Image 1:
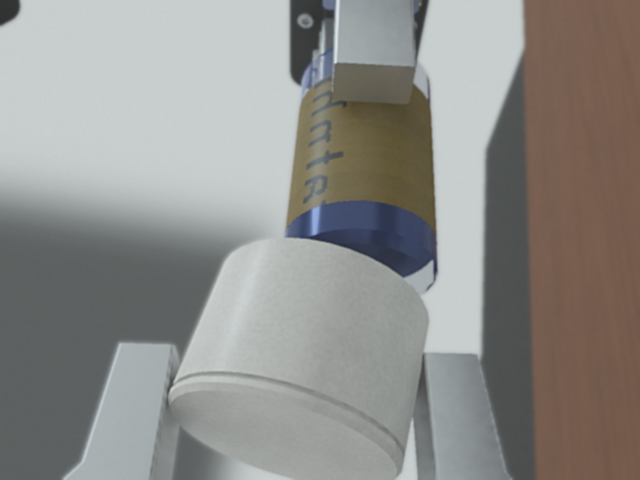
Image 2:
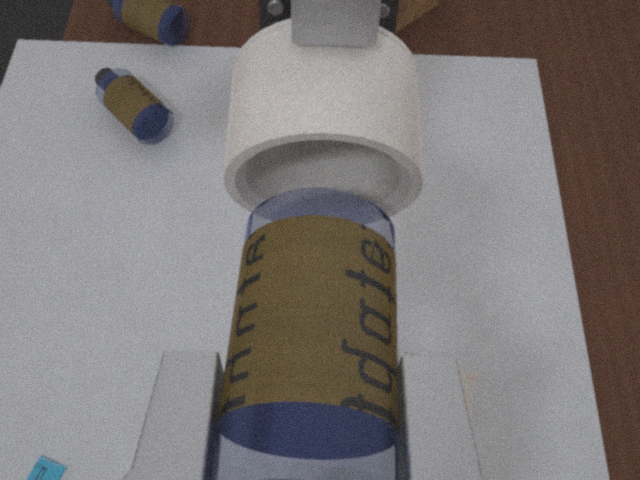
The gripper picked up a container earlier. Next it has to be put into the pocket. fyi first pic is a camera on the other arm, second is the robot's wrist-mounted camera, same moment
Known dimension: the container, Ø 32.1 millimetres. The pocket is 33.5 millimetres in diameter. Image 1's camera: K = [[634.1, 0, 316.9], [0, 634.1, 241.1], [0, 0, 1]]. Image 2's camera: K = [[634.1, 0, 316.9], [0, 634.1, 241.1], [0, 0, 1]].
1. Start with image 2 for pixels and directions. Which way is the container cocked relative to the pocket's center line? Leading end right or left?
right
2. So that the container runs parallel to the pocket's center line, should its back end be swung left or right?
right
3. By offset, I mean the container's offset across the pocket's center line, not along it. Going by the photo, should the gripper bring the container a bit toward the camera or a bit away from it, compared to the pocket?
A bit toward the camera, 5.6 mm.
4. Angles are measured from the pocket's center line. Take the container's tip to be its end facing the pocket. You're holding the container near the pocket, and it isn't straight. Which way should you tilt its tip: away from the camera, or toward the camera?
toward
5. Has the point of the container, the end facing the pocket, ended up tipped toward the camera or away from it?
Away from it
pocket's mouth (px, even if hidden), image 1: (323, 304)
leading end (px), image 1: (358, 281)
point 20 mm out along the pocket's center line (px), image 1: (346, 226)
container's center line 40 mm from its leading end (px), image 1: (363, 134)
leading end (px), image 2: (320, 228)
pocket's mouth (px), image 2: (323, 187)
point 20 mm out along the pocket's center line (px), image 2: (321, 275)
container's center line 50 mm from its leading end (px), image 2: (305, 463)
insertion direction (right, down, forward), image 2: [0.02, -0.92, 0.39]
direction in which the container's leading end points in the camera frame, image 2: [0.06, -0.82, 0.56]
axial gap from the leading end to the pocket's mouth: 7.1 mm
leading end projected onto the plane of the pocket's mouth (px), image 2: (321, 199)
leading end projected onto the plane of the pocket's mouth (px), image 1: (350, 310)
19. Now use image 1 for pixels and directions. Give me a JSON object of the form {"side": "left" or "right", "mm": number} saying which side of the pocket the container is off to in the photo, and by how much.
{"side": "right", "mm": 5.6}
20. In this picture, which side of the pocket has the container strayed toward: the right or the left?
It has strayed toward the right.
